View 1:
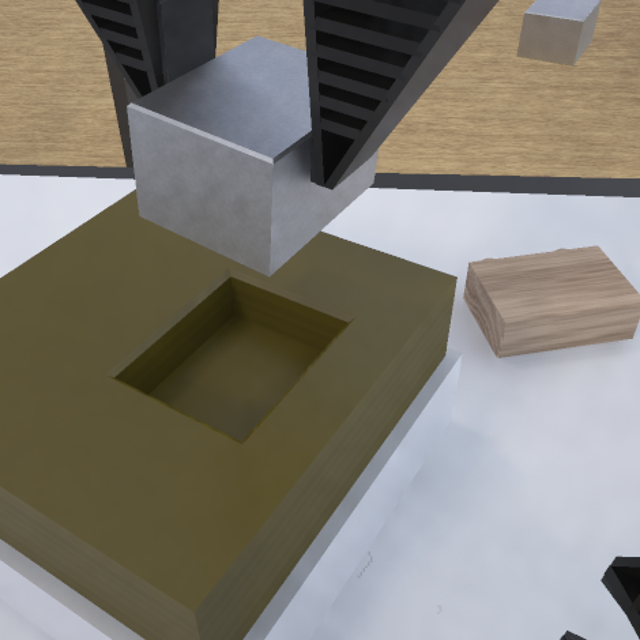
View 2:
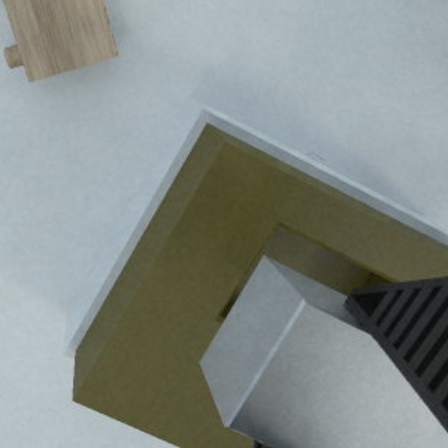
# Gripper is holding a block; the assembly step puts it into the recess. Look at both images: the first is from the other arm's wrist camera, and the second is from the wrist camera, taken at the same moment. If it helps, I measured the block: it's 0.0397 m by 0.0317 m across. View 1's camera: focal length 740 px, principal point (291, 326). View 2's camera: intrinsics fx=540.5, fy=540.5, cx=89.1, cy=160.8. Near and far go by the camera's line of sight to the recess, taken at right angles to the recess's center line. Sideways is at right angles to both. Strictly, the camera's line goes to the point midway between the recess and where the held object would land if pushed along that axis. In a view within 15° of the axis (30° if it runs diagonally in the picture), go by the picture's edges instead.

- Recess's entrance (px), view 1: (234, 344)
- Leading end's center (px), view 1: (261, 201)
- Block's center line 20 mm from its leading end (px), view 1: (263, 113)
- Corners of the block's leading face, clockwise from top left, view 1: (143, 218), (255, 141), (369, 185), (268, 276)
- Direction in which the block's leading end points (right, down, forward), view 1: [-0.05, 0.72, 0.69]
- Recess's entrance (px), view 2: (308, 302)
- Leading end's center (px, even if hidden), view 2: (298, 341)
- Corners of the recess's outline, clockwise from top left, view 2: (279, 227), (398, 286), (335, 372), (220, 318)
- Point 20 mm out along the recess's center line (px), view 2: (336, 341)
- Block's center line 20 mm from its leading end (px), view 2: (336, 390)
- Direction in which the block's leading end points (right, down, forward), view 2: [-0.02, -0.19, 0.98]
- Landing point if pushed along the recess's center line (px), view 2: (264, 285)
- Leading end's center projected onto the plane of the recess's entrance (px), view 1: (267, 306)

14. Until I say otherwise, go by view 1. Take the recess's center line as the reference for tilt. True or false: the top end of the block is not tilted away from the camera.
True

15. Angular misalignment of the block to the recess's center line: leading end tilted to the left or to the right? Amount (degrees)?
Left, 4 degrees

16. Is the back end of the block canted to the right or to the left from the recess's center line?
Right

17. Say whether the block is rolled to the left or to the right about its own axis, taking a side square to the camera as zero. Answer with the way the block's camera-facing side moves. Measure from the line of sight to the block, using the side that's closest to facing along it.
Left

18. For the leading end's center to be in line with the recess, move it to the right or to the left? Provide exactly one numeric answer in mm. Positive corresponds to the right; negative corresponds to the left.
-8.2

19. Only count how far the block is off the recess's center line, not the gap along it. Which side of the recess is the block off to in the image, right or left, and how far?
Right, 8.2 mm

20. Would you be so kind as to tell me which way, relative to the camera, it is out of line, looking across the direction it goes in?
Away from the camera

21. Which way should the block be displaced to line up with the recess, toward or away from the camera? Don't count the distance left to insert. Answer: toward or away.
toward

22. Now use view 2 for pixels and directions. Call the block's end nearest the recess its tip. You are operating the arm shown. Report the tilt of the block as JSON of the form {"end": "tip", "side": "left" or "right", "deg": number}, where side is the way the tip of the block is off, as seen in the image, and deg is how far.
{"end": "tip", "side": "left", "deg": 4}
